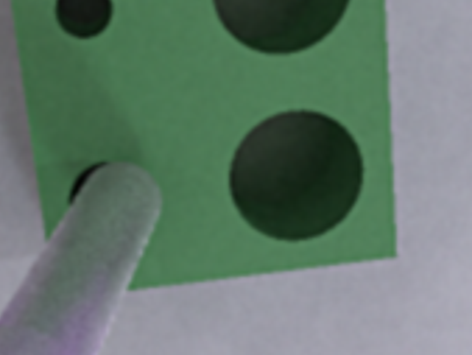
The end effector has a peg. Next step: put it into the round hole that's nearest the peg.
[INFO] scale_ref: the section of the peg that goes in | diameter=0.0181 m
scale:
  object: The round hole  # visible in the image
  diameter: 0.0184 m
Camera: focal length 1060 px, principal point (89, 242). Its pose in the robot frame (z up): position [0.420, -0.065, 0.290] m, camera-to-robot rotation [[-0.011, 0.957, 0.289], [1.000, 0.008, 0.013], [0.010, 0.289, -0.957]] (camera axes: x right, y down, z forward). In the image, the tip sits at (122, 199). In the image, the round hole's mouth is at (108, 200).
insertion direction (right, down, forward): [-0.01, -0.29, 0.96]
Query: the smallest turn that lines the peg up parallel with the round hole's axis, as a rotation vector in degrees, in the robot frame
[-14, -8, 0]
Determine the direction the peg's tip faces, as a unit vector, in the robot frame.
[-0.13, 0.23, -0.96]
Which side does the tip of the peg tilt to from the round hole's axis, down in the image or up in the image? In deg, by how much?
up, 7°
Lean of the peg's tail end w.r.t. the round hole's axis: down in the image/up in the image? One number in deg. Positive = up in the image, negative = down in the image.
-7
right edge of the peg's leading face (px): (161, 202)
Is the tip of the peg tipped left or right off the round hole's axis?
right
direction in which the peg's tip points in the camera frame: [0.22, -0.40, 0.89]
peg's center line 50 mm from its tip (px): (69, 297)
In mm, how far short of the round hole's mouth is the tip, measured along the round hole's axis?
Hard to tell from nearly end-on: roughly 0 to 23 mm. A look from the side would settle it.
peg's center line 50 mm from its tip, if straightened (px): (133, 267)
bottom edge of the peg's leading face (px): (122, 235)
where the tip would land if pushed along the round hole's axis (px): (121, 194)
